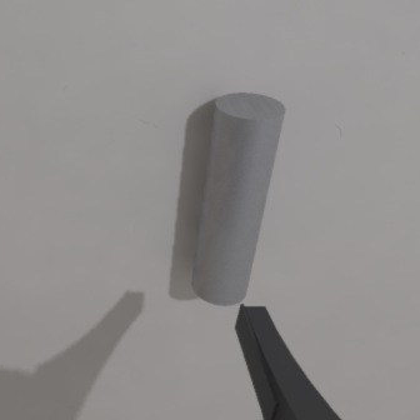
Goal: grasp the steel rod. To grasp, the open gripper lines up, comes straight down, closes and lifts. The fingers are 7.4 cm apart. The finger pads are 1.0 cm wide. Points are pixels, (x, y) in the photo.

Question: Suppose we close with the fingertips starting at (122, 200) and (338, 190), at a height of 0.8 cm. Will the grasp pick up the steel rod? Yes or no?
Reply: Yes
